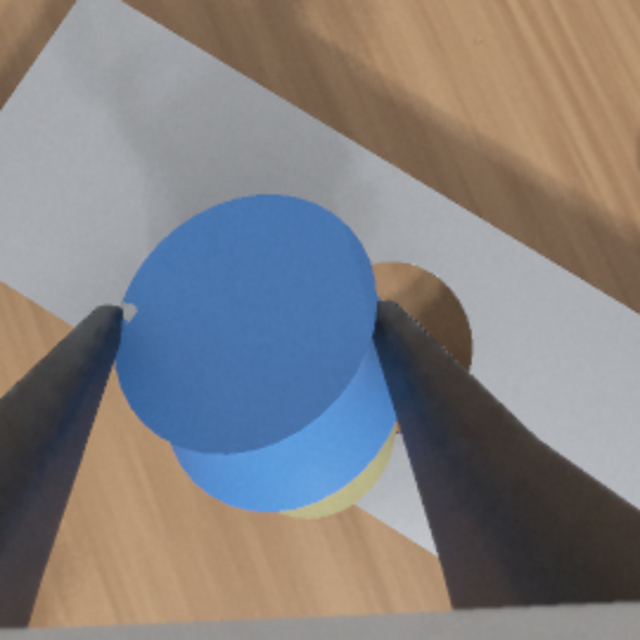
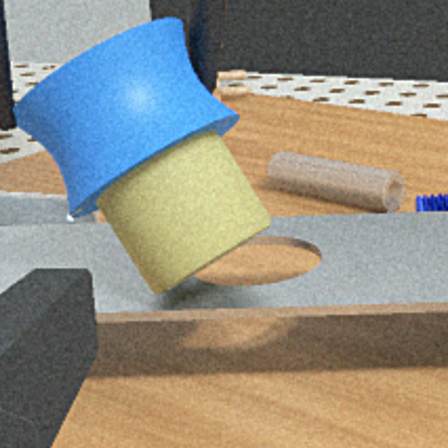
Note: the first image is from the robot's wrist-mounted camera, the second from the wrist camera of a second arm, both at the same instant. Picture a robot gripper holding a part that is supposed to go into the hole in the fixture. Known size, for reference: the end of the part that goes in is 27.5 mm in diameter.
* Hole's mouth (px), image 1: (393, 345)
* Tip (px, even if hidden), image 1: (317, 433)
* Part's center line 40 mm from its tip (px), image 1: (250, 323)
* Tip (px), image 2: (215, 259)
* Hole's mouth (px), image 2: (255, 259)
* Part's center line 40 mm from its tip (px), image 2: (106, 86)
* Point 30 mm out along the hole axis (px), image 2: (243, 124)
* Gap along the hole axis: 7 mm
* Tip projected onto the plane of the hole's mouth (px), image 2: (218, 294)
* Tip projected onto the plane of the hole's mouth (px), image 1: (314, 427)

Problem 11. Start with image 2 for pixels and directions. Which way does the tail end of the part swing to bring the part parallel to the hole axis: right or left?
Right

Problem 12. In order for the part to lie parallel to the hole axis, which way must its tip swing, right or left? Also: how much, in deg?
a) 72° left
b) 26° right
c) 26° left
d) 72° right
c

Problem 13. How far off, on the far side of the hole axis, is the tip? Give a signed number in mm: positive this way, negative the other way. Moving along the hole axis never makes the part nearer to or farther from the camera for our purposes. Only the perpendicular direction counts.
-17

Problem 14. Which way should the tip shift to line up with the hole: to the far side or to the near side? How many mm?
Far side, 17 mm

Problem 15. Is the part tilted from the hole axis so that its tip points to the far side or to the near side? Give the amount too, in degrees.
Near side, 22°

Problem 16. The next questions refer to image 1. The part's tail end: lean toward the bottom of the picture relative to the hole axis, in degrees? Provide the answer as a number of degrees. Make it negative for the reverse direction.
-29
